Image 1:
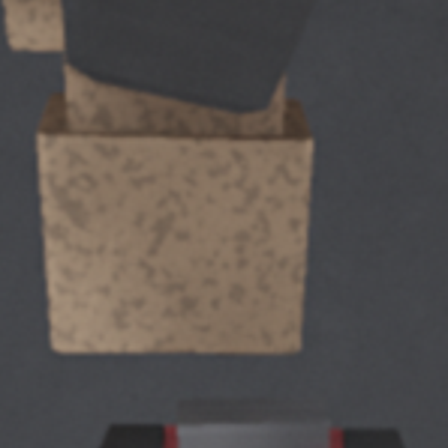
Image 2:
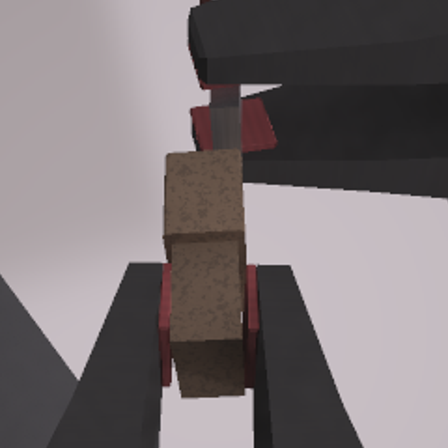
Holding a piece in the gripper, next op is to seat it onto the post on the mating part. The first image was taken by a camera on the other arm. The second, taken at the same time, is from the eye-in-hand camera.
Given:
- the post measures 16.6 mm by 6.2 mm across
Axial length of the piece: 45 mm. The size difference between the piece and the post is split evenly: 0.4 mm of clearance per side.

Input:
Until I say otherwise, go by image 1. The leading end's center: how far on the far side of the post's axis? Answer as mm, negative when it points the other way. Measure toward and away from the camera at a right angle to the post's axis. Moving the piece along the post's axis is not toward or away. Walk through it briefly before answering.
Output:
Image 1: leading end at [177, 322], post at [252, 410]
Image 2: leading end at [207, 195], post at [226, 138]
Let g be the gap along the axis, d the offset away from image 1's camera, and s the offset to the right in image 1
s ≈ -8.2 mm
In image 1 it looks 9.7 mm out along the axis: 0.89 g + 0.46 d + 0.02 s = 9.7
In image 2 it looks -4.2 mm across the axis (right is positive): -1.0 d - 0.03 s = -4.2
Solving: g = 8.8 mm, d = 4.4 mm
Answer: 4.4

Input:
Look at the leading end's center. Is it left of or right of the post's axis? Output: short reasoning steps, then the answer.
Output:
Leading end at [177, 322], post at [252, 410]
Gap along the axis ≈ 8.7 mm
Pushed straight on, it lands at [179, 393]
Its miss has a component of 72.5 px left
Scale that way ≈ 8.88 px/mm
Offset = 72.5 / 8.88 = 8.2 mm
Answer: left

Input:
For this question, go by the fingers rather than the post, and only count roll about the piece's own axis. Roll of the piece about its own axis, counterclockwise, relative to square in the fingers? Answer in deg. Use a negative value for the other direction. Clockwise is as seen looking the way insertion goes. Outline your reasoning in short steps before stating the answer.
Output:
Across its leading end, its midline runs from [57, 321] to [294, 324]
Square in the fingers, that would run from [59, 317] to [295, 328]
So it's rolled about 5° counterclockwise
Answer: 5

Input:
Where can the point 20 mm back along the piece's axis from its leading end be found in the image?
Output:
[176, 140]

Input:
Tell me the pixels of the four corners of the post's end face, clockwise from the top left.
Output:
[177, 399], [324, 396], [330, 421], [177, 425]

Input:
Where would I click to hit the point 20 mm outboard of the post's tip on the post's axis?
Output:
[252, 236]

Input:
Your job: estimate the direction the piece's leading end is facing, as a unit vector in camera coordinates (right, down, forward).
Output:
[-0.04, 0.83, 0.56]

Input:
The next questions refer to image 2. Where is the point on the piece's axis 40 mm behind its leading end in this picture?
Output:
[209, 349]

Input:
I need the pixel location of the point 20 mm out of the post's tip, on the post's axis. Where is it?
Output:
[226, 208]

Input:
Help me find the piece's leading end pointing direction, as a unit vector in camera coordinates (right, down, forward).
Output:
[-0.02, -0.83, 0.56]

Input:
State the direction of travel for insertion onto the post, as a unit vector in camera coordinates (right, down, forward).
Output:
[0.01, -0.84, 0.54]

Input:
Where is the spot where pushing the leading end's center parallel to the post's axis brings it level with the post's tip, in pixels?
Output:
[207, 166]
